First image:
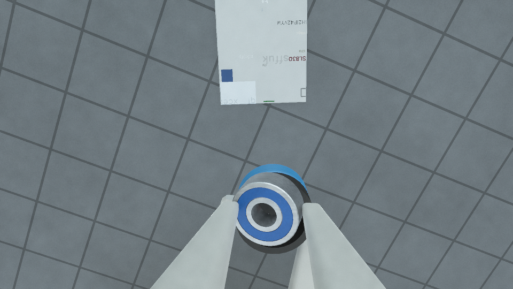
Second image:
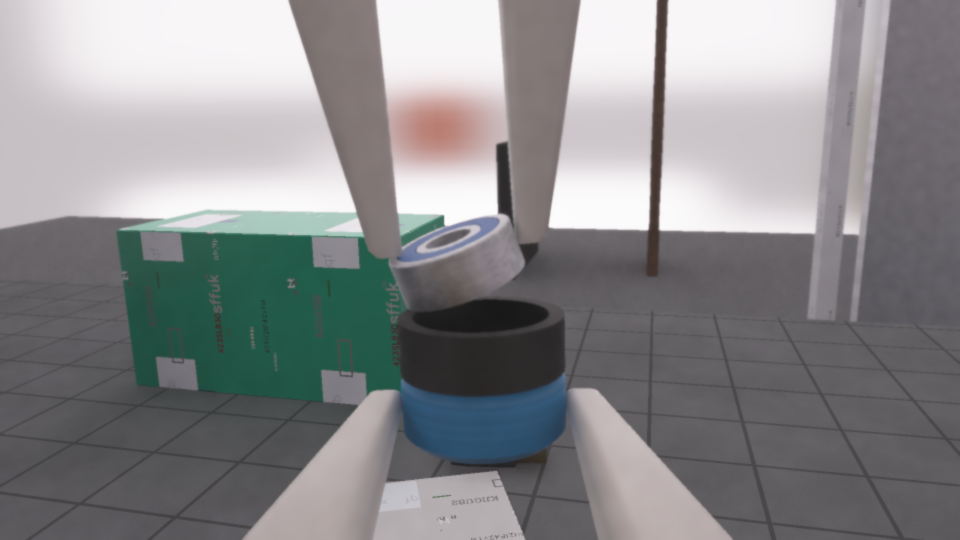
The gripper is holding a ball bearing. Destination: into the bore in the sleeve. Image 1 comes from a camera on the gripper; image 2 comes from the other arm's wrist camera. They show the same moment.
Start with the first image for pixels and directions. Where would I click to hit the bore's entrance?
(274, 218)
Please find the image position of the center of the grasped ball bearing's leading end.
(271, 203)
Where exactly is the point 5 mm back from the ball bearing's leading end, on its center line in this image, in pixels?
(267, 209)
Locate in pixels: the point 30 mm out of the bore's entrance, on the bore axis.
(279, 259)
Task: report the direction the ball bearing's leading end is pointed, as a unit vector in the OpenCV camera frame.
[0.31, -0.30, 0.90]
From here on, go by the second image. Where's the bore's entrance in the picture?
(480, 314)
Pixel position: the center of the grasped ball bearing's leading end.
(464, 282)
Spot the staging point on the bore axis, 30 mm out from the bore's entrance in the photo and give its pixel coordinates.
(475, 156)
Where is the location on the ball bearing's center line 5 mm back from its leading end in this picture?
(456, 259)
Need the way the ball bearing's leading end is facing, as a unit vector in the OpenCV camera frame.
[0.34, 0.90, 0.27]
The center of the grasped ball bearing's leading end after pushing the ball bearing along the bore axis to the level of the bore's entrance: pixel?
(465, 305)
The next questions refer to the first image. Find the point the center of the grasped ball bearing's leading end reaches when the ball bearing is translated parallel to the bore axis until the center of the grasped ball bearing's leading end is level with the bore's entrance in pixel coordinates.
(270, 198)
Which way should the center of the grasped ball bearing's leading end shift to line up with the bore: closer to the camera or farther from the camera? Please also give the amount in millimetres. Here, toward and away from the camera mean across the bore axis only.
Farther, 8.9 mm
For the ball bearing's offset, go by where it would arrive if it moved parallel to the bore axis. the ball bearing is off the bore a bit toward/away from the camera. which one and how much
toward, 8.9 mm
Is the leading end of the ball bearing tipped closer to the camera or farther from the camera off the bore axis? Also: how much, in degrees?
Closer, 2°
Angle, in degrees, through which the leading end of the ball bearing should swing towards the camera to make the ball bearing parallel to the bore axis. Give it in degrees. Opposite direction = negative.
-2
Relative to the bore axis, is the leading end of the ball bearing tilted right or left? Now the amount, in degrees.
Right, 19°
